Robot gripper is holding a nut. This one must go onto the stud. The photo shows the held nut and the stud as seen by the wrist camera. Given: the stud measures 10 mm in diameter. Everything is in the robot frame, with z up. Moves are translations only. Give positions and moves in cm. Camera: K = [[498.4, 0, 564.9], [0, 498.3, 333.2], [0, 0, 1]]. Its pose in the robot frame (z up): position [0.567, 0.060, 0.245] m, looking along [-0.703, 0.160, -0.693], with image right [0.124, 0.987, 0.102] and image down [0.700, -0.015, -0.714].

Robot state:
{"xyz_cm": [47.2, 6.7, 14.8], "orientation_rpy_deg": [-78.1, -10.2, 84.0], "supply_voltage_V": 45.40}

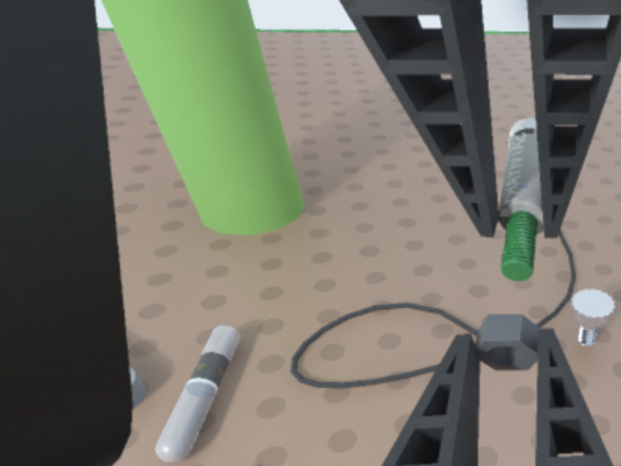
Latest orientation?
[-78.1, -10.2, 84.0]
